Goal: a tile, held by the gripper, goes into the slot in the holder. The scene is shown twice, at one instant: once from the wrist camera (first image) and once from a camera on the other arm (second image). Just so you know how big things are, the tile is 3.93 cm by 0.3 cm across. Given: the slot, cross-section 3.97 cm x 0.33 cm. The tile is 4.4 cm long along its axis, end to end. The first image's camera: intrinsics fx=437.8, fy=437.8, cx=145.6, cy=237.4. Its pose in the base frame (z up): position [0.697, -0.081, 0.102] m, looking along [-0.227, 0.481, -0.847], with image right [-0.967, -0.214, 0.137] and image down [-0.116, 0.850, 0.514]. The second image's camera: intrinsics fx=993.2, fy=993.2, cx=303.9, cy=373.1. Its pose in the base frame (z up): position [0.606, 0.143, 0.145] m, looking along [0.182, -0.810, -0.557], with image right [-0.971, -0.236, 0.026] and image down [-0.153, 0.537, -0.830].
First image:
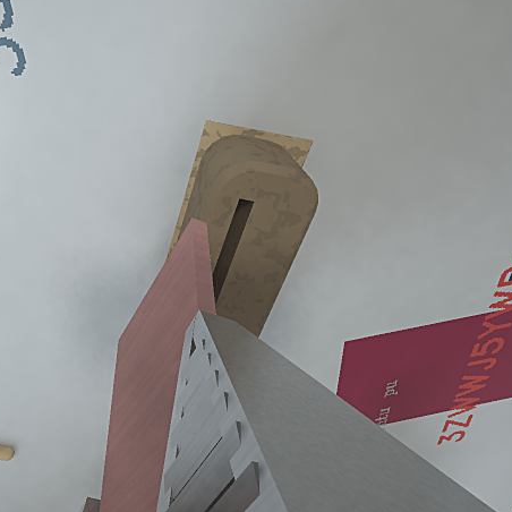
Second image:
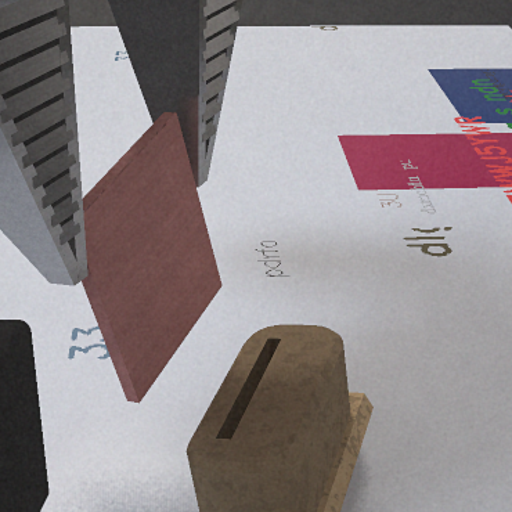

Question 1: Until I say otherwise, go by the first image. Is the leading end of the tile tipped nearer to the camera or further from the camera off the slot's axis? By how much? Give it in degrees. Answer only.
Nearer, 10 degrees

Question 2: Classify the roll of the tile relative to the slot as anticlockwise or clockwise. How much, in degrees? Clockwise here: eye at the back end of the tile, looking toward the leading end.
Clockwise, 10 degrees

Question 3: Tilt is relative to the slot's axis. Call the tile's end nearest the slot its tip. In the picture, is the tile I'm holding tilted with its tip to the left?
No

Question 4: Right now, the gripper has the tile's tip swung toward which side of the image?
Right

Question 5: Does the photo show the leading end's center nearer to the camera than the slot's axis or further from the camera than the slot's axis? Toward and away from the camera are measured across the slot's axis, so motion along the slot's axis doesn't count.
Nearer

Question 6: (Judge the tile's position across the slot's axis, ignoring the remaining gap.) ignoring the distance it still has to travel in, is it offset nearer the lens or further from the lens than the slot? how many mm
nearer the lens, 6 mm
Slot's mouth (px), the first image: (219, 275)
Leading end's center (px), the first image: (156, 288)
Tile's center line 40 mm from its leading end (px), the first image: (150, 497)
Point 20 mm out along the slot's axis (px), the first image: (234, 334)
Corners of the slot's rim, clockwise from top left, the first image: (239, 198), (254, 201), (202, 339), (190, 337)
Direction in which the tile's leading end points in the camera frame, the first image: [0.04, -0.64, 0.77]
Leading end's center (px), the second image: (177, 340)
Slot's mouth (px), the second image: (250, 384)
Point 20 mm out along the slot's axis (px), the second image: (237, 304)
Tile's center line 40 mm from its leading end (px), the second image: (127, 181)
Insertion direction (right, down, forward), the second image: [0.11, 0.84, 0.53]
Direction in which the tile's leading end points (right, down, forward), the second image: [0.15, 0.73, 0.66]
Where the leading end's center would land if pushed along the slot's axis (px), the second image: (186, 380)
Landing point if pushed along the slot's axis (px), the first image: (156, 261)

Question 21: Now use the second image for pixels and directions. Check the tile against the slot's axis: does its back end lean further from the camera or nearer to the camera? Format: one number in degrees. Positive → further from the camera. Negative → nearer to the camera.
-10
